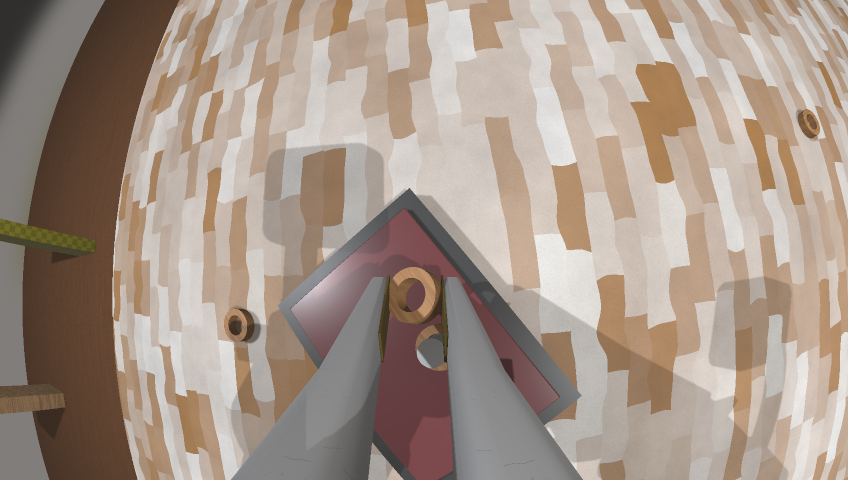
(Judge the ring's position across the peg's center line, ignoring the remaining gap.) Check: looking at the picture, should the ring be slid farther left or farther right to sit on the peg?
Farther right
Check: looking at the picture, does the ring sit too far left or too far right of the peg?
Too far left
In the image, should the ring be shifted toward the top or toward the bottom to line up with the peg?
Toward the bottom
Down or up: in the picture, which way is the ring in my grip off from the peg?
up
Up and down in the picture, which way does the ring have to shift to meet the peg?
Down
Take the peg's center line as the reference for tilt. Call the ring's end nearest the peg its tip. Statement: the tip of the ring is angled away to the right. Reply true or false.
true
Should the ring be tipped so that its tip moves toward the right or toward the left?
Its tip should move toward the left.
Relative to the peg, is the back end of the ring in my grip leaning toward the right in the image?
No
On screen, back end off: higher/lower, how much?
Higher, 7.4°
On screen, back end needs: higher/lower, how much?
Lower, 7.4°
